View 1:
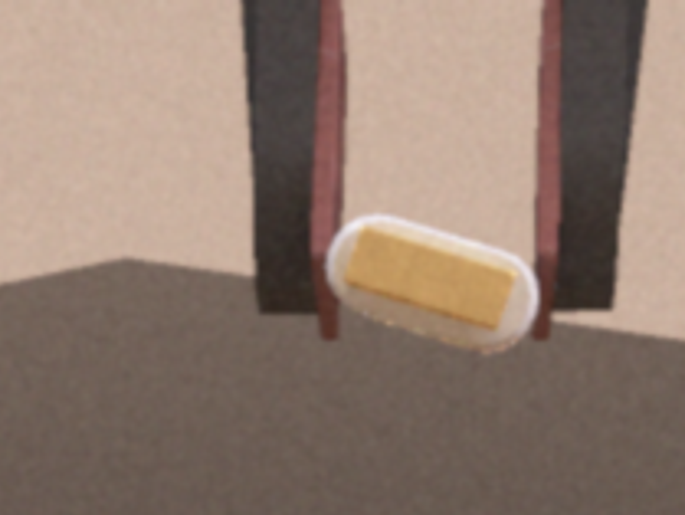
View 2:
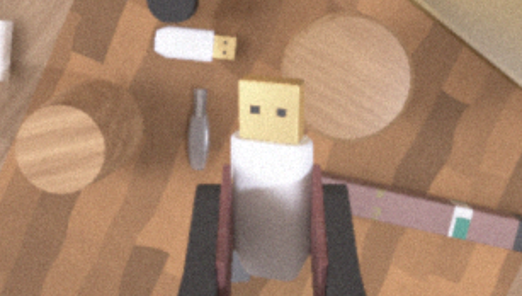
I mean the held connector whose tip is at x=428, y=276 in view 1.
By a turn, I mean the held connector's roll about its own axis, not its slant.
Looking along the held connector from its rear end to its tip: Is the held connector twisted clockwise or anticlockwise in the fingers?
Anticlockwise
